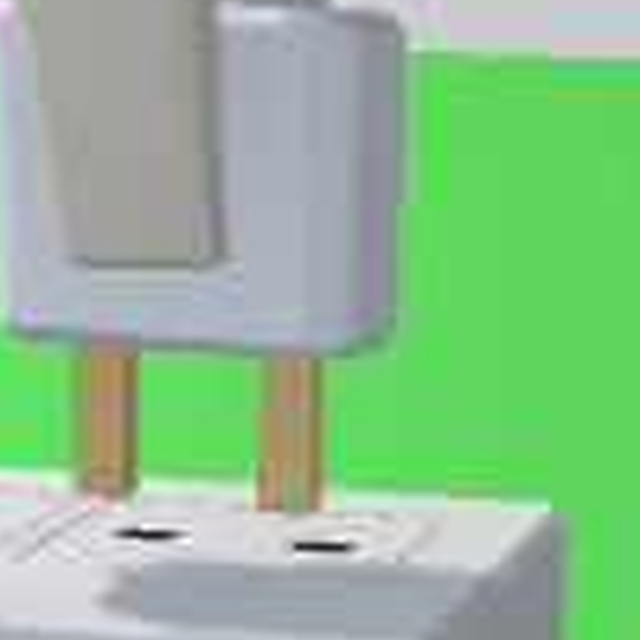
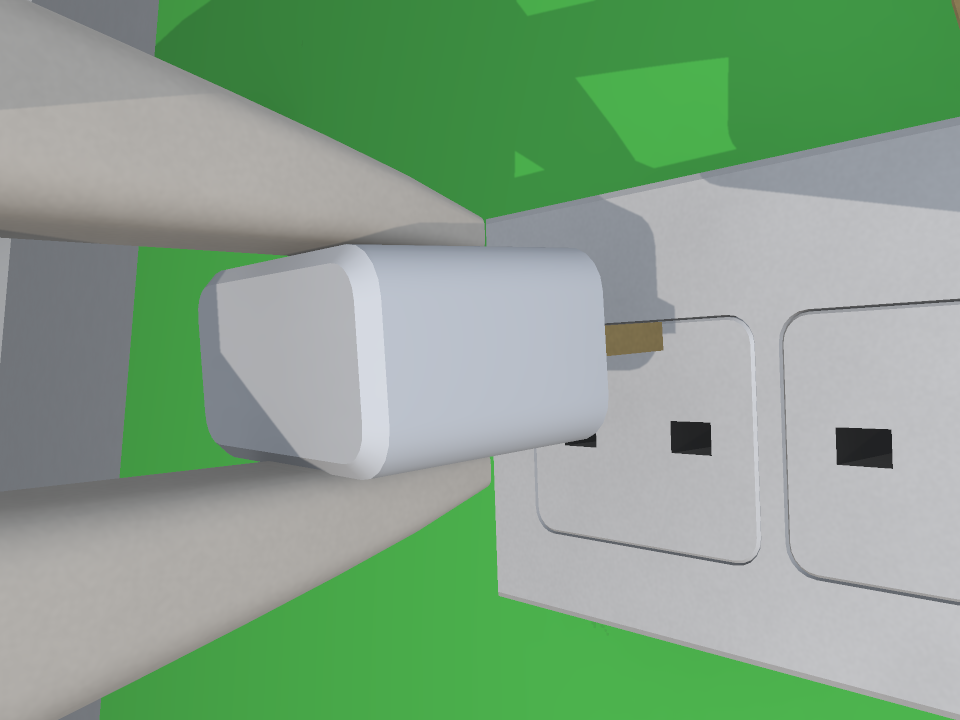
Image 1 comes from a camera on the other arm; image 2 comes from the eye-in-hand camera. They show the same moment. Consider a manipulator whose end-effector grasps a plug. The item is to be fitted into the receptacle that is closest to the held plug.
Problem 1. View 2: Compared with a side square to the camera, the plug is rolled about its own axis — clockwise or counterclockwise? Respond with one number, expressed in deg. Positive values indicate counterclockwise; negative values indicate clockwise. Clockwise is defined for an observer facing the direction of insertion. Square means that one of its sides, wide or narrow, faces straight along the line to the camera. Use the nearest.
-2

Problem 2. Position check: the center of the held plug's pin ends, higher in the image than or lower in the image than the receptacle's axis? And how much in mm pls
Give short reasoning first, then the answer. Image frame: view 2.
Tip at (590, 338), receptacle at (631, 434)
Gap along the axis ≈ 7.9 mm
Pushed straight in, it lands at (623, 338)
Its miss has a component of 96.9 px up in the image
Scale that way ≈ 6.36 px/mm
Offset = 96.9 / 6.36 = 15.2 mm
=> Higher, 15.2 mm

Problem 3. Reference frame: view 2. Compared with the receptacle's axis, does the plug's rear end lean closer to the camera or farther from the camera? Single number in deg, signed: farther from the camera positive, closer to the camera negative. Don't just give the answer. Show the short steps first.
Tip at (590, 338)
50 mm back along its center line: (292, 362)
If it were straight, that would be at (296, 342)
The difference has a component of 5.2 px farther from the camera
At about 4.34 px/mm, that's 5.2 / 4.34 = 1.2 mm
Its rear end leans asin(1.2 / 50) = 1° that way, so its tip points closer to the camera
=> 1

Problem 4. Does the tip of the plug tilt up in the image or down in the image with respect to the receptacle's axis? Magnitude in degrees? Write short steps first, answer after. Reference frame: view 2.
Tip at (590, 338)
50 mm back along its center line: (292, 362)
If it were straight, that would be at (296, 342)
The difference has a component of 19.1 px down in the image
At about 8.68 px/mm, that's 19.1 / 8.68 = 2.2 mm
Its rear end leans asin(2.2 / 50) = 3° that way, so its tip points up in the image
=> Up, 3°

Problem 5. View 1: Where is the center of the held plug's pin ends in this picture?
(196, 503)

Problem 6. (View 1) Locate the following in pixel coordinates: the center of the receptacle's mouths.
(233, 541)

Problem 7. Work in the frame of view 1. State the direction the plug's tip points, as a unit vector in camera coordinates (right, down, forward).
[-0.04, 0.94, 0.35]

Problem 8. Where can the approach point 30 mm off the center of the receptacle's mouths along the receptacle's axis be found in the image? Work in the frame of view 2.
(488, 453)

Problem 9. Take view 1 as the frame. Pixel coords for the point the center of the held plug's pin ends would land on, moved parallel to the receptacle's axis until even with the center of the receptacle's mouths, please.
(198, 571)

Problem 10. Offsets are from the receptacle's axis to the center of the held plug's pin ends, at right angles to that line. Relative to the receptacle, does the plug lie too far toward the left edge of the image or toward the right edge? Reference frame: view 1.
It lies too far toward the left edge.

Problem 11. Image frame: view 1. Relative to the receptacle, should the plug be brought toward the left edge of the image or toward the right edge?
It should be brought toward the right edge.
